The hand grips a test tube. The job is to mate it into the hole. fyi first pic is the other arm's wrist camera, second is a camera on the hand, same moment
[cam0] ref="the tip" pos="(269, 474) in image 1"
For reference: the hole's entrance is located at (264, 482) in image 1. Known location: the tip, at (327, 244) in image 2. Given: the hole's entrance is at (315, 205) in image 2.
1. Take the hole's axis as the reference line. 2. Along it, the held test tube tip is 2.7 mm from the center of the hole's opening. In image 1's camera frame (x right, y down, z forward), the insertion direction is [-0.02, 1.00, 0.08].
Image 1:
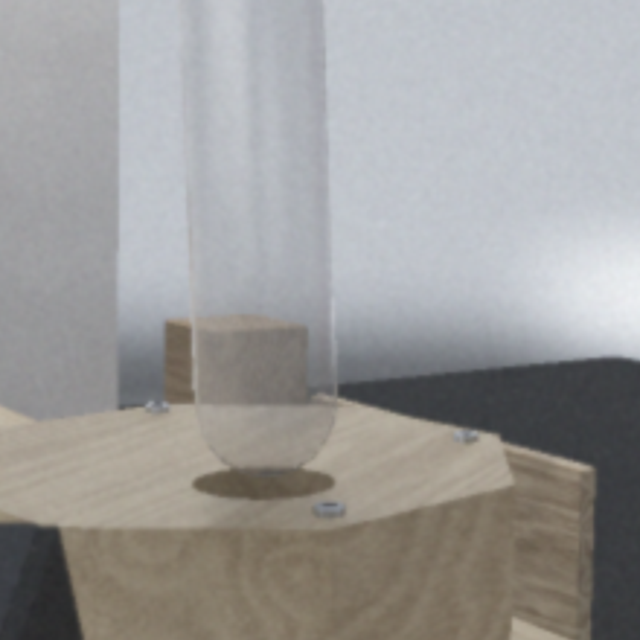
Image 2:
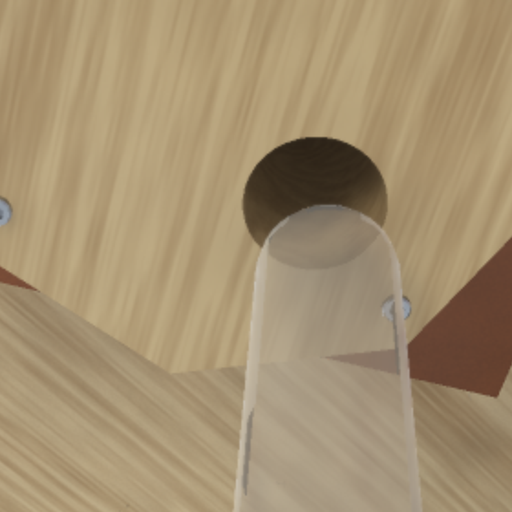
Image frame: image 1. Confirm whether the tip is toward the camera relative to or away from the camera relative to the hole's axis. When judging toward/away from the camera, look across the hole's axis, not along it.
toward

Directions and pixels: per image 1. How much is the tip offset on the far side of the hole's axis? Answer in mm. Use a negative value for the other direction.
-6

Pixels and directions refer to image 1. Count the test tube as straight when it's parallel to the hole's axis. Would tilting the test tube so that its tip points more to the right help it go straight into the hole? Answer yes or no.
no

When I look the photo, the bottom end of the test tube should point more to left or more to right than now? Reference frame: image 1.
left

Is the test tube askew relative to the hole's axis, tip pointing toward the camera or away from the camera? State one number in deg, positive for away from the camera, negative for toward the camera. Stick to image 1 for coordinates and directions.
0

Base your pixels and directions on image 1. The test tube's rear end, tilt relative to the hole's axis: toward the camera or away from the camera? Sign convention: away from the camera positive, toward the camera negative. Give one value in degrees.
0

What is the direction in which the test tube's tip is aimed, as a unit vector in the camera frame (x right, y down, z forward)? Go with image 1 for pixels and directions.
[0.03, 1.00, 0.09]

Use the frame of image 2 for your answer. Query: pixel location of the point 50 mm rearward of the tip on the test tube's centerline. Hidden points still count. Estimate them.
(327, 427)

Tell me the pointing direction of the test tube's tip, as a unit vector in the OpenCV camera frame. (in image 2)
[0.00, -0.56, 0.83]

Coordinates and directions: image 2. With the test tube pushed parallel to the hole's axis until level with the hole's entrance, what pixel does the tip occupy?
(327, 236)

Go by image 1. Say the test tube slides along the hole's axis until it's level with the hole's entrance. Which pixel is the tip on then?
(269, 491)

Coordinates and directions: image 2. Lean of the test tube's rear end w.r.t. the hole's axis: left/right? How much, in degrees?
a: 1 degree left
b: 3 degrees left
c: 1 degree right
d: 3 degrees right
b

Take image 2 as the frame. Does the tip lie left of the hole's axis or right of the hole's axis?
right

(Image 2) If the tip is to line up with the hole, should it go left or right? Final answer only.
left
